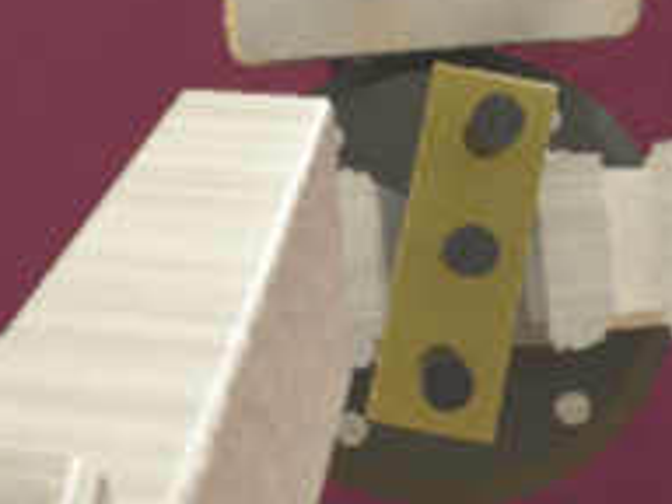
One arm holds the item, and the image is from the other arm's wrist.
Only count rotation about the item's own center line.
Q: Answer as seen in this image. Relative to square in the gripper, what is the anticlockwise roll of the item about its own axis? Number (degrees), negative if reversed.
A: -16.1
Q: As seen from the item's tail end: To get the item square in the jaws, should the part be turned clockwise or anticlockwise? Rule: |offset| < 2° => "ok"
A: clockwise
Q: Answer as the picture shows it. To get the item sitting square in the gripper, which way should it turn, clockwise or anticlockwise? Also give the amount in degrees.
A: anticlockwise, 16.1°
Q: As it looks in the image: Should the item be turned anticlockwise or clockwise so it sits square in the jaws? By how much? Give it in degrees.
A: anticlockwise, 16.1°
